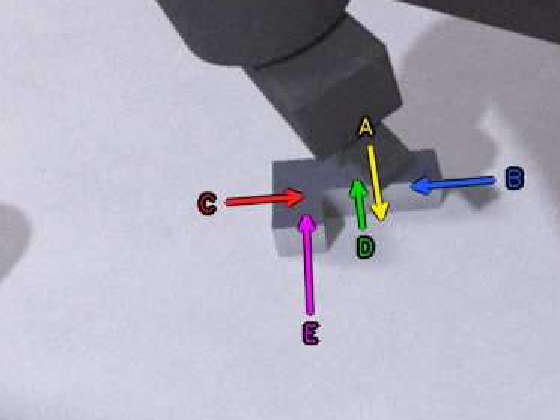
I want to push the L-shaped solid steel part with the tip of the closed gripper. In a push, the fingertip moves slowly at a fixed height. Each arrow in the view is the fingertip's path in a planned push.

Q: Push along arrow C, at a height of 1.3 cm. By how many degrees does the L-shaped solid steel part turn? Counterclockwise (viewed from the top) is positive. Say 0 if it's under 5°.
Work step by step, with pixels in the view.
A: The push goes from (227, 202) to (299, 196).
In the view, it goes mostly right.
The center of mass is at (345, 193).
The push's line passes through the center of mass.
Pushing right, through the center of mass, slides it with almost no turn.
Answer: 0
